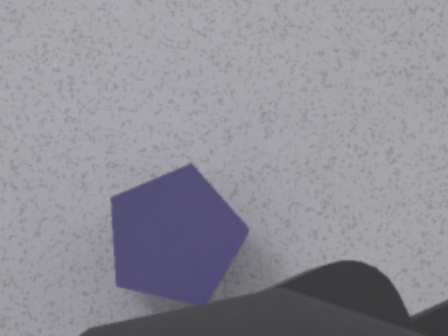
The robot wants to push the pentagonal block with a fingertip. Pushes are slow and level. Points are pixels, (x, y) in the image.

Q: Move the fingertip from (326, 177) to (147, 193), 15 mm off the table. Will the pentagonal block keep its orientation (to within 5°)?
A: No
